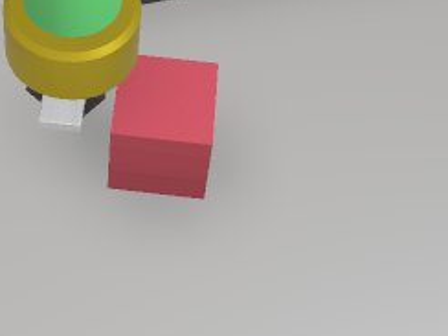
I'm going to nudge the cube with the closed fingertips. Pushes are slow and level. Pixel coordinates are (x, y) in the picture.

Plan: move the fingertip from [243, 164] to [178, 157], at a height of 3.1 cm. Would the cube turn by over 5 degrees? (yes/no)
yes
